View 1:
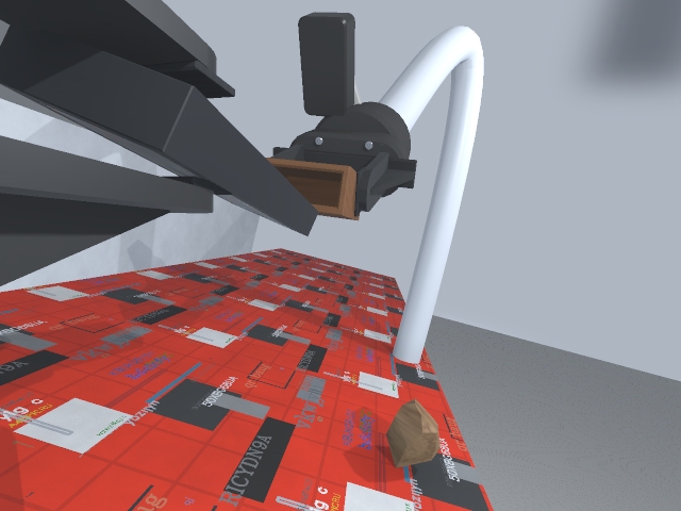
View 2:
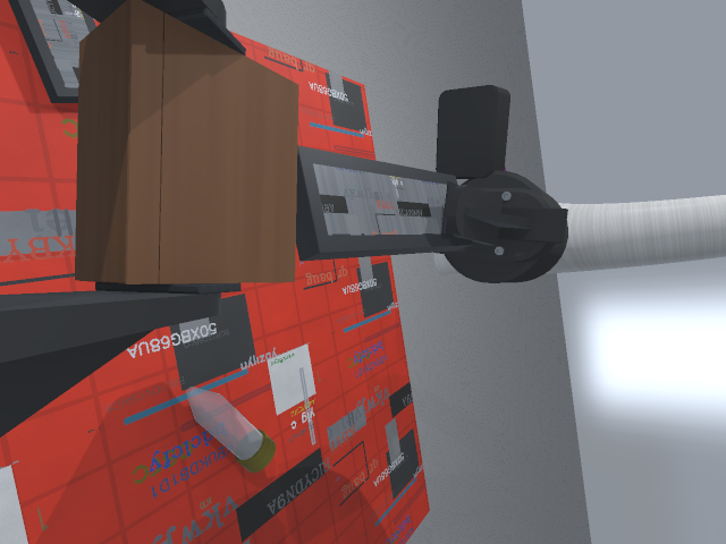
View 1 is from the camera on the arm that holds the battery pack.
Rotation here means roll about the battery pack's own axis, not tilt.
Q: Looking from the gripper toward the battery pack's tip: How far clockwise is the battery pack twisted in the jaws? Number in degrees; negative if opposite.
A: 21
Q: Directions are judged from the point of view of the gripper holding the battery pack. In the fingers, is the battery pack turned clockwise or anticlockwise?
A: Clockwise
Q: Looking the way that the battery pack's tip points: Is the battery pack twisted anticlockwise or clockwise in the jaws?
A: Clockwise
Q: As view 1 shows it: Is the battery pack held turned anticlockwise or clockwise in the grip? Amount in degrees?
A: Clockwise, 21°
